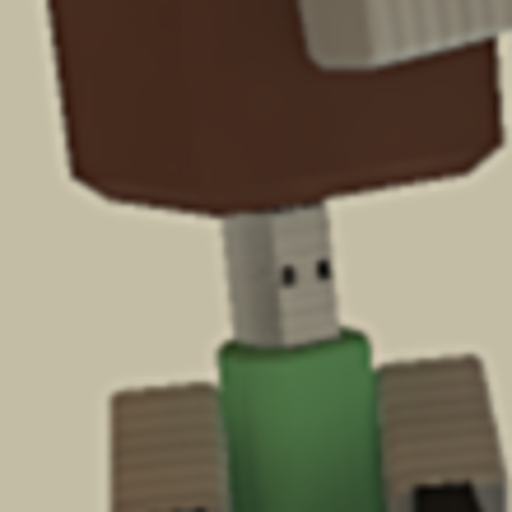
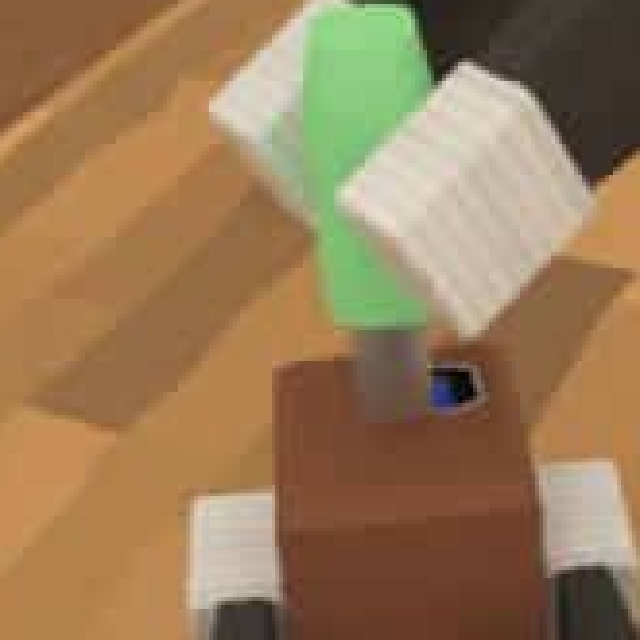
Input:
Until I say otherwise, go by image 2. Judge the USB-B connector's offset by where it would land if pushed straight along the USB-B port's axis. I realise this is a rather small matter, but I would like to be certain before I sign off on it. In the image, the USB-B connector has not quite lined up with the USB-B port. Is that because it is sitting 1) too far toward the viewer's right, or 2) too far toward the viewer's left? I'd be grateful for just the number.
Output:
2
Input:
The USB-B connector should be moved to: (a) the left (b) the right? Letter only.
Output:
b
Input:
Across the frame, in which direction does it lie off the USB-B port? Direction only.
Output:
left
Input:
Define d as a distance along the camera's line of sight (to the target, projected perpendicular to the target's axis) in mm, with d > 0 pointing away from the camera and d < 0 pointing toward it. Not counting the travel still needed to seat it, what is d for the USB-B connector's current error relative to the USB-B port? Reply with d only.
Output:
-3
